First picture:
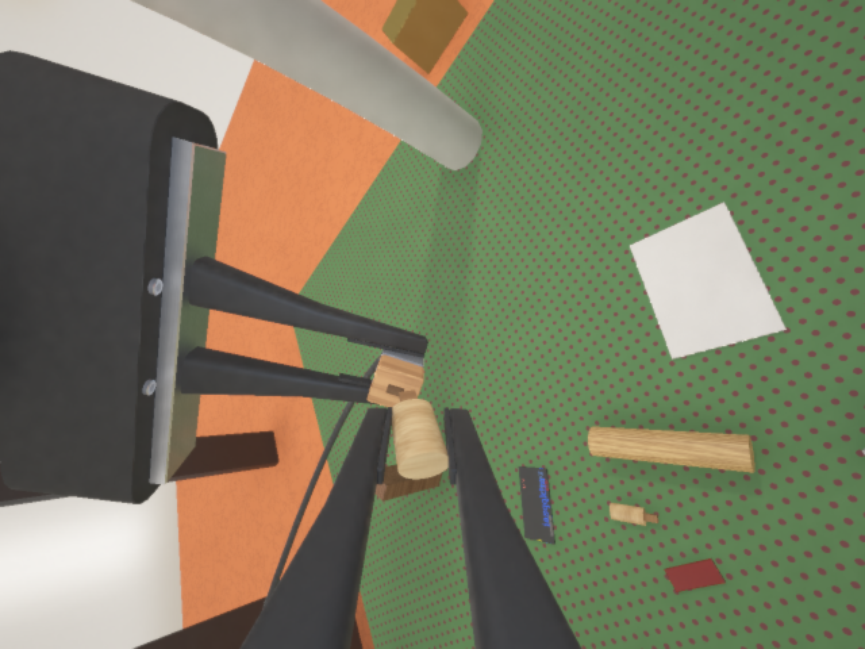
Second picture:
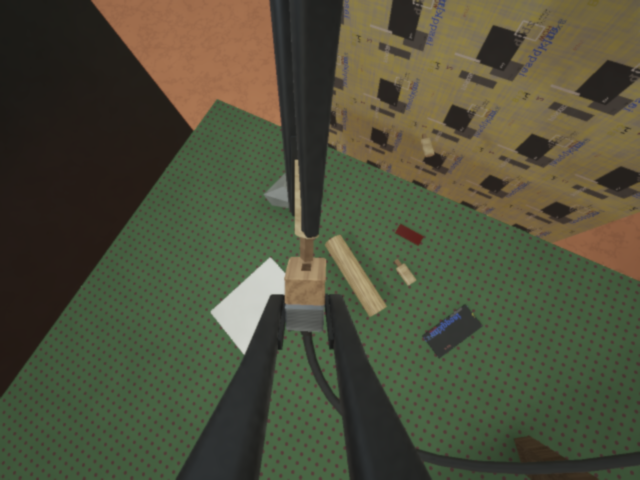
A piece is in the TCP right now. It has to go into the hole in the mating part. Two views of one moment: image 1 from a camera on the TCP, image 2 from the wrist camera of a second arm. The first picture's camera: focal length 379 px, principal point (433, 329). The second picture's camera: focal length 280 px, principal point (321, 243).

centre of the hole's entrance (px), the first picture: (395, 390)
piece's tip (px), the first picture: (407, 394)
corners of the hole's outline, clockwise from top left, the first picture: (388, 383), (404, 388), (401, 397), (385, 392)
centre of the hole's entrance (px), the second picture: (306, 267)
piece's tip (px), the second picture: (306, 259)
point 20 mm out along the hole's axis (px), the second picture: (306, 214)
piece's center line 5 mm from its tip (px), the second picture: (306, 246)
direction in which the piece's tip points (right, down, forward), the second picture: [-0.02, 0.97, 0.25]
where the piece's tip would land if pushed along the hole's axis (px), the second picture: (306, 261)
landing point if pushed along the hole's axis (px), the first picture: (407, 393)
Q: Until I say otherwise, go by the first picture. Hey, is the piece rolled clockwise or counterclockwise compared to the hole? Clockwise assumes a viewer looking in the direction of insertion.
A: counterclockwise
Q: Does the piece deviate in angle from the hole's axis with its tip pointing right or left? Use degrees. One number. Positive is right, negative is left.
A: -9
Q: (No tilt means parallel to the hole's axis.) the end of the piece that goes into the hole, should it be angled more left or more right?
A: right
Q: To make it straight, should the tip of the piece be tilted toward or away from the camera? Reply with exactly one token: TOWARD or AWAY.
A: AWAY
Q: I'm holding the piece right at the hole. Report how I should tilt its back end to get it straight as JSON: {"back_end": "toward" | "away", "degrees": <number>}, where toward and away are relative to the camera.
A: {"back_end": "toward", "degrees": 2}
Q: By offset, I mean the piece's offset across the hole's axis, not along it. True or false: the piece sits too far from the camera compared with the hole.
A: True
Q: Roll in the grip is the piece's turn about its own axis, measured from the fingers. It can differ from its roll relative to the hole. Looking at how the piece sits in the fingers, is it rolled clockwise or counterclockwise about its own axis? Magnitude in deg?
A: 5 degrees counterclockwise
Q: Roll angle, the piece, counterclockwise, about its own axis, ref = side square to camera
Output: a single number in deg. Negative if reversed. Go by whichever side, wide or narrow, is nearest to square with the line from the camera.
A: -7
